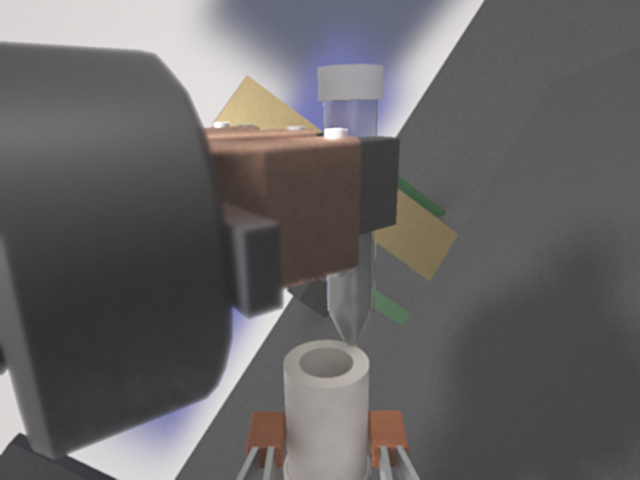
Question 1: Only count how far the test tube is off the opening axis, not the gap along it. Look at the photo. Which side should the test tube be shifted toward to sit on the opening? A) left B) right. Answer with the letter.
A
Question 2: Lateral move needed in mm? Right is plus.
-8.0 mm
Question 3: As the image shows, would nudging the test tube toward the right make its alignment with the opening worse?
Yes
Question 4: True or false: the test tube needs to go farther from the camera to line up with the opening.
False
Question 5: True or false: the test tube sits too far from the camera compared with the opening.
True
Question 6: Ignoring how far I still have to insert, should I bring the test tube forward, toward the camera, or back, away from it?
I should bring it forward.
